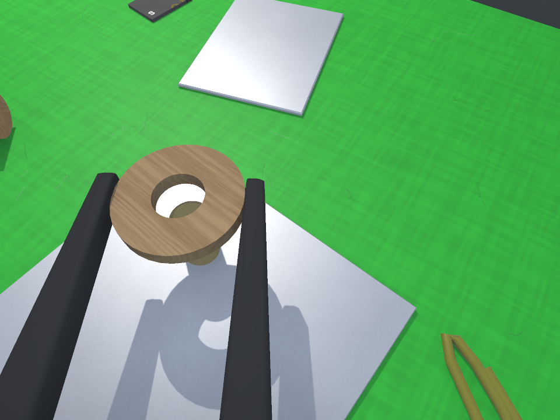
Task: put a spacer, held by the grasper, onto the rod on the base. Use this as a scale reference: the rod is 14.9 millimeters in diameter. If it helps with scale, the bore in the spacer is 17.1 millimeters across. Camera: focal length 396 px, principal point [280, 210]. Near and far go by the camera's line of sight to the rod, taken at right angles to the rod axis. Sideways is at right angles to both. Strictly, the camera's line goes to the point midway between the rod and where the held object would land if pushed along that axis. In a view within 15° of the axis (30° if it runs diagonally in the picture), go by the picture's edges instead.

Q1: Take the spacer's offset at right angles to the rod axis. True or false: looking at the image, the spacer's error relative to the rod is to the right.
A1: False

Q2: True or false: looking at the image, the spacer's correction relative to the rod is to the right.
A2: True

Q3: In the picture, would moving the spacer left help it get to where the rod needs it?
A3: No

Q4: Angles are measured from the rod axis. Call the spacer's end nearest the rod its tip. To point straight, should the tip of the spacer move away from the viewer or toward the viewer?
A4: away

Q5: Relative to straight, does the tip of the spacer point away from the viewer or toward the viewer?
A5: toward

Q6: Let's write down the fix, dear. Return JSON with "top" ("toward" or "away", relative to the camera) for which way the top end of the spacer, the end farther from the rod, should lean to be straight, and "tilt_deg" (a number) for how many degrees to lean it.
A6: {"top": "toward", "tilt_deg": 2}
